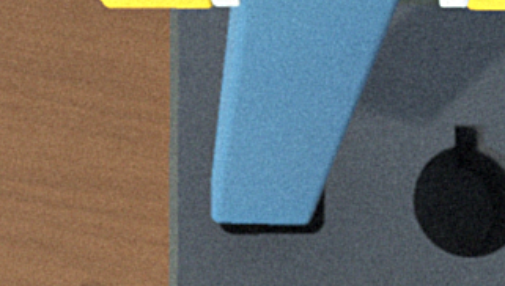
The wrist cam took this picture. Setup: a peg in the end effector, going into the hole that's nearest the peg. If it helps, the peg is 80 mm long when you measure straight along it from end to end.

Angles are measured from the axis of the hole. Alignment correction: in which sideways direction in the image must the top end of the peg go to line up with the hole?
Left
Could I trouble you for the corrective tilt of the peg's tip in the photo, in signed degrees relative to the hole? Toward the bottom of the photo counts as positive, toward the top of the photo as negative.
-14°
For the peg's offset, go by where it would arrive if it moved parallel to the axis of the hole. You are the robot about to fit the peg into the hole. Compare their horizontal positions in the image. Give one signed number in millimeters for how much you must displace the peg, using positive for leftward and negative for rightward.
-0.9 mm
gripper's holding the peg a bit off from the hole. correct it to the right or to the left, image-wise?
to the right
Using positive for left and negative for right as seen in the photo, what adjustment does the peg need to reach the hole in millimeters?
-0.9 mm
